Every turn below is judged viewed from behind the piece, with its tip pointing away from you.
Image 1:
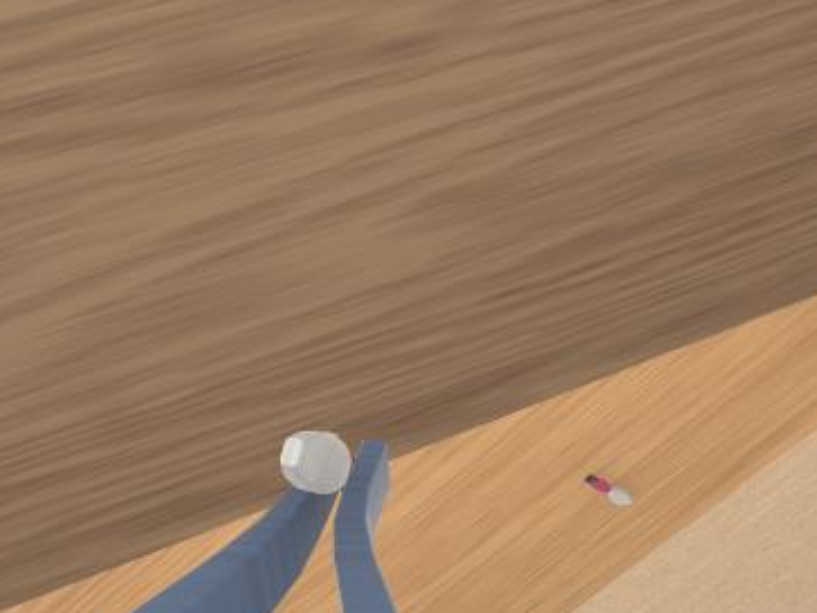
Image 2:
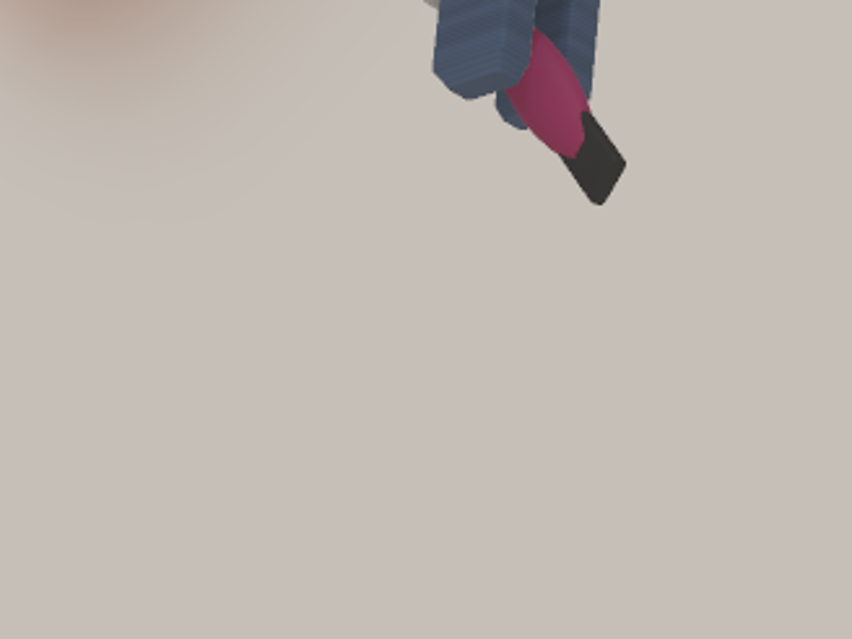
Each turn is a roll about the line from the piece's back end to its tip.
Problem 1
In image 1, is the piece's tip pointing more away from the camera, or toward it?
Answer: Away
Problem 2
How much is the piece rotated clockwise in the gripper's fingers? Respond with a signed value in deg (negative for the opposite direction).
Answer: 12.7
